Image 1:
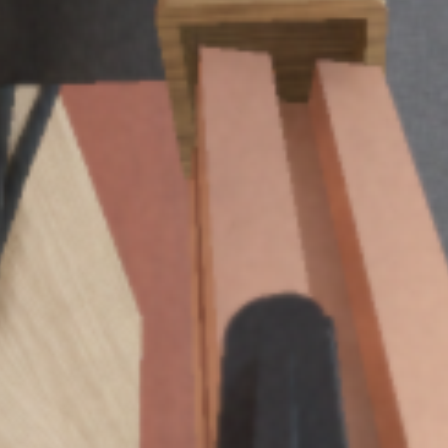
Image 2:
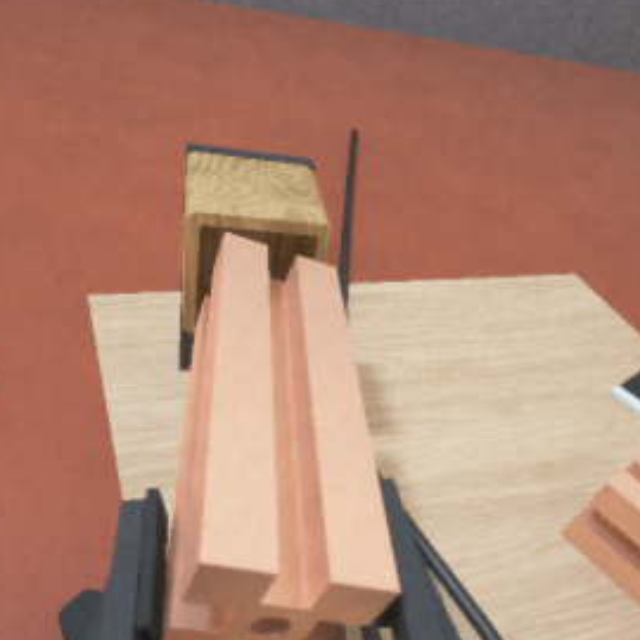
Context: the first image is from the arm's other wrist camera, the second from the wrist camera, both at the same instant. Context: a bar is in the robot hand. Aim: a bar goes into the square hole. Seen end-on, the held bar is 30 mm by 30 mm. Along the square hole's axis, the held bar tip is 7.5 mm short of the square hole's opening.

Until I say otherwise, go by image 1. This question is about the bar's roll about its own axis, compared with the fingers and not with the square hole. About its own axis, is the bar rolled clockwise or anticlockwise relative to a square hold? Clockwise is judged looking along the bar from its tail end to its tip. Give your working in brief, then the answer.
Across its tip, its midline runs from (193, 126) to (363, 142)
Square in the fingers, that would run from (197, 153) to (364, 116)
So it's rolled about 21° clockwise
Answer: clockwise
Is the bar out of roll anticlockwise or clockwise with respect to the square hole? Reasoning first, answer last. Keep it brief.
Across its tip, its midline runs from (193, 126) to (363, 142)
Matched to the square hole, that would run from (194, 141) to (365, 128)
So it's rolled about 11° clockwise
Answer: clockwise
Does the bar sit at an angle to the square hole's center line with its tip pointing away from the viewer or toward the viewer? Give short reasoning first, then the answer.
Tip at (280, 134)
30 mm back along its center line: (298, 243)
If it were straight, that would be at (290, 256)
The difference has a component of 11.7 px toward the viewer
At about 4.6 px/mm, that's 11.7 / 4.6 = 2.5 mm
Its tail end leans asin(2.5 / 30) = 5° that way, so its tip points away from the viewer
Answer: away
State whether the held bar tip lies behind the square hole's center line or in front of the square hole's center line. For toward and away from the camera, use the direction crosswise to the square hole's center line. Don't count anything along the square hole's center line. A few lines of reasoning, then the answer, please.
Image 1: tip at (280, 134), square hole at (278, 99)
Image 2: tip at (263, 298), square hole at (253, 282)
Let g be the gap along the axis, d the offset away from image 1's camera, and s the offset to the right in image 1
s ≈ -0.1 mm
In image 1 it looks 6.0 mm out along the axis: 0.59 g + 0.81 d = 6.0
In image 2 it looks 2.0 mm across the axis (right is positive): 0.98 d + 0.22 s = 2.0
Solving: g = 7.3 mm, d = 2.1 mm
Answer: behind
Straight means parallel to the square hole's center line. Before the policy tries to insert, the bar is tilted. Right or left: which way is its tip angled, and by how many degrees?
Left, 3 degrees
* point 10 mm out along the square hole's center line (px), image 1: (281, 134)
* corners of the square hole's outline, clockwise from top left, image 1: (177, 24), (367, 17), (363, 163), (200, 171)
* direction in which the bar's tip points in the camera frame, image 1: [-0.17, -0.70, 0.69]
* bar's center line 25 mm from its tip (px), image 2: (264, 355)
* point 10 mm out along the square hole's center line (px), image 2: (256, 303)
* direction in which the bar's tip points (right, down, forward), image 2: [-0.06, -0.71, 0.71]
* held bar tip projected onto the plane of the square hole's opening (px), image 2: (261, 282)
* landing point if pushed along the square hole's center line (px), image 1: (278, 109)
